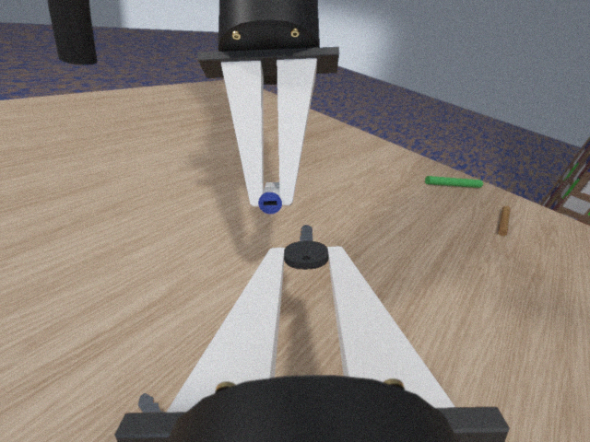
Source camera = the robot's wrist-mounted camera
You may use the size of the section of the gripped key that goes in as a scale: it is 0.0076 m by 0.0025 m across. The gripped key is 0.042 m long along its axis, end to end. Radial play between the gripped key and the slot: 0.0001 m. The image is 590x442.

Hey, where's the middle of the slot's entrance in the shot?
(270, 203)

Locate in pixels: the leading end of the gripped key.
(305, 226)

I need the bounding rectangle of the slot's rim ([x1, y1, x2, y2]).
[263, 200, 277, 205]

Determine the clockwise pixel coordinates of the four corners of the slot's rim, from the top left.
(263, 201), (276, 200), (277, 205), (263, 205)

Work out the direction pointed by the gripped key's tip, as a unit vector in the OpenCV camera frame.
[0.00, -0.41, 0.91]

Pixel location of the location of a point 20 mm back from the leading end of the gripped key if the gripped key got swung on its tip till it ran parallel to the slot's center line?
(305, 243)

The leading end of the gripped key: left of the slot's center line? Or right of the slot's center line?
Right

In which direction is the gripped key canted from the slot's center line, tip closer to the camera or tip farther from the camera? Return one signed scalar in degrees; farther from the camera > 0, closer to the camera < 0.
0.0

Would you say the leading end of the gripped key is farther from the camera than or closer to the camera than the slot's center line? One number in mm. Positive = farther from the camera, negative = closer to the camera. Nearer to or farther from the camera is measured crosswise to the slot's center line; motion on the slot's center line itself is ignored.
11.7

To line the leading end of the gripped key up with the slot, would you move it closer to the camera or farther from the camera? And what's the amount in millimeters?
11.7 mm closer
